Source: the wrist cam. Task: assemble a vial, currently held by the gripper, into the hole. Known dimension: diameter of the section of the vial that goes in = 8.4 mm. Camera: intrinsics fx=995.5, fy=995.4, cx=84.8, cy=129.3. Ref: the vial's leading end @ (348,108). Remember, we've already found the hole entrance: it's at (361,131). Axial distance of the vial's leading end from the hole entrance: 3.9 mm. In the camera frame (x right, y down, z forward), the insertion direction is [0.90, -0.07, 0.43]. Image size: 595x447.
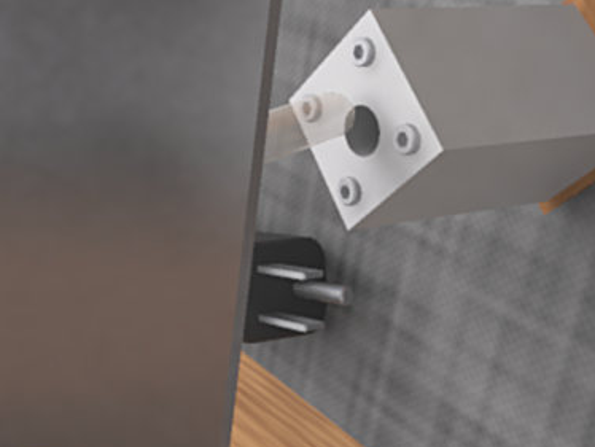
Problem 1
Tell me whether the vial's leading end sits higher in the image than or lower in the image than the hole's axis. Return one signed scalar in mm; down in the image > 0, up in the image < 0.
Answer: -4.3
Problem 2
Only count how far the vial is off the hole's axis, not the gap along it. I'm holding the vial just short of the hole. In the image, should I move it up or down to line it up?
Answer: down
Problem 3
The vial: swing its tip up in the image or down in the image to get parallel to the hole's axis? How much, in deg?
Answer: 12° down
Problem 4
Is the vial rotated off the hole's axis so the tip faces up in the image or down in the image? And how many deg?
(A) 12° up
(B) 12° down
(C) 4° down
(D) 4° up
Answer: A
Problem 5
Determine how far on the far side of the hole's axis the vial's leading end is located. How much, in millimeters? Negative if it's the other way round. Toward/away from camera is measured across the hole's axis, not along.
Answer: -1.5
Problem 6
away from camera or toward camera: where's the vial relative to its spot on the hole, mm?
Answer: toward camera, 1.5 mm
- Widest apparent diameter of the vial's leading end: 21 px
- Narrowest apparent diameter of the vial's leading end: 13 px
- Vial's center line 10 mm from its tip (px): (304,123)
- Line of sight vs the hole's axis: 49°
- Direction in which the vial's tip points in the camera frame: [0.87, -0.28, 0.40]
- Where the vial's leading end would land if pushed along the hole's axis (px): (365,107)
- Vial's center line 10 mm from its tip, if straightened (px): (303,112)
